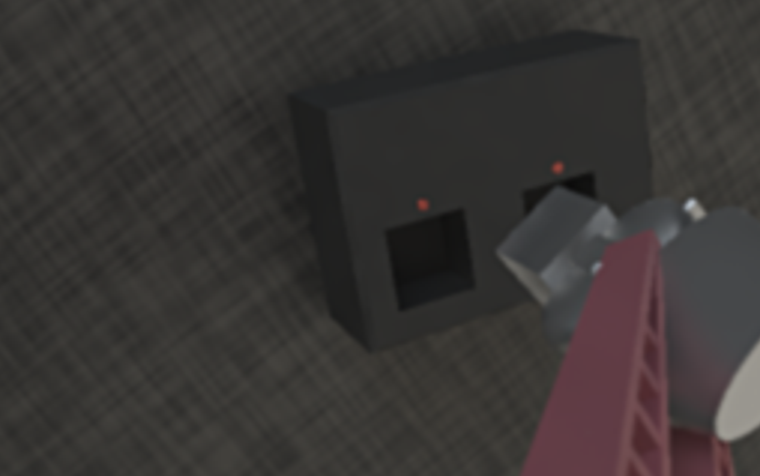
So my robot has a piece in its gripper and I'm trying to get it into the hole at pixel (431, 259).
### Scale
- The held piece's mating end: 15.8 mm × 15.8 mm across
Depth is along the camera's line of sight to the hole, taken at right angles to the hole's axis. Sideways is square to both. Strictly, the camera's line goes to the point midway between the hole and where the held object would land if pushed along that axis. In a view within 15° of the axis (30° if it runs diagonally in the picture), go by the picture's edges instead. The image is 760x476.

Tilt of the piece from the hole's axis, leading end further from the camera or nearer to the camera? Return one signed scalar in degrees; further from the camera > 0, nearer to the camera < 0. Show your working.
Leading end at (549, 247)
50 mm back along its center line: (724, 332)
If it were straight, that would be at (723, 333)
The difference has a component of 0.4 px further from the camera
At about 5.16 px/mm, that's 0.4 / 5.16 = 0.1 mm
Its rear end leans asin(0.1 / 50) = 0° that way
Final answer: 0
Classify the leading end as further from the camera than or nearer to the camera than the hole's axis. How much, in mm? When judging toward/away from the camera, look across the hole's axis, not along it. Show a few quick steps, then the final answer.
Leading end at (549, 247), hole at (431, 259)
Gap along the axis ≈ 27.5 mm
Pushed straight in, it lands at (480, 213)
Its miss has a component of 20.5 px further from the camera
Scale that way ≈ 4.47 px/mm
Offset = 20.5 / 4.47 = 4.6 mm
Final answer: 4.6 mm further
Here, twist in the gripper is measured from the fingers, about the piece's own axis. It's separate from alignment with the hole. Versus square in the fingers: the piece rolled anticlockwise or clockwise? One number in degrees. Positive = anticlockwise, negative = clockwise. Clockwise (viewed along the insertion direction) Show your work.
Across its leading end, its midline runs from (520, 278) to (577, 216)
Square in the fingers, that would run from (517, 273) to (580, 221)
So it's rolled about 8° anticlockwise
Final answer: +8
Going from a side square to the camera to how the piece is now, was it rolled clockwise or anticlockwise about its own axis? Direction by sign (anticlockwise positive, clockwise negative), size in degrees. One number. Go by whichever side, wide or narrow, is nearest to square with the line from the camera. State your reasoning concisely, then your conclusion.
Across its leading end, its midline runs from (520, 278) to (577, 216)
Square to the camera, that would run from (530, 285) to (568, 209)
So it's rolled about 20° clockwise
Final answer: -20
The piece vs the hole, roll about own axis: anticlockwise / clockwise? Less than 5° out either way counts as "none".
Anticlockwise
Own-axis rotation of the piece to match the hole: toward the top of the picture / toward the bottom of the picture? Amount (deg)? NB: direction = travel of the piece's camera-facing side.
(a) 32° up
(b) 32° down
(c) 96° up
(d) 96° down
a
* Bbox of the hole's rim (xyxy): [384, 207, 476, 312]
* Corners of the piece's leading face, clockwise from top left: (554, 188), (600, 244), (544, 304), (495, 250)
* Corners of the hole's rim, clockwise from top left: (384, 230), (464, 207), (476, 287), (398, 312)
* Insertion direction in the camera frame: [-0.55, -0.25, 0.80]
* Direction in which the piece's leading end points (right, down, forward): [-0.55, -0.25, 0.80]
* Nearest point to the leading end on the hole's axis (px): (494, 299)
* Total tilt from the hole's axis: 0°
